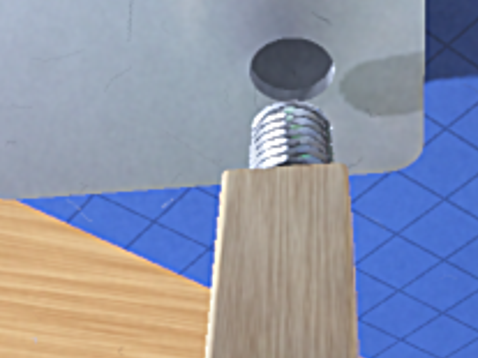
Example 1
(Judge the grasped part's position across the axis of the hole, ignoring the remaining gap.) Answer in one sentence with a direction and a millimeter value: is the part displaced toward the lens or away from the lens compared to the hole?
It is displaced 7.7 mm away from the lens.

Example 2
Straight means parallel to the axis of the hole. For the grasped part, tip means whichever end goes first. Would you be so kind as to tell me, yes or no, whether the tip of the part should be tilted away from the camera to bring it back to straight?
No
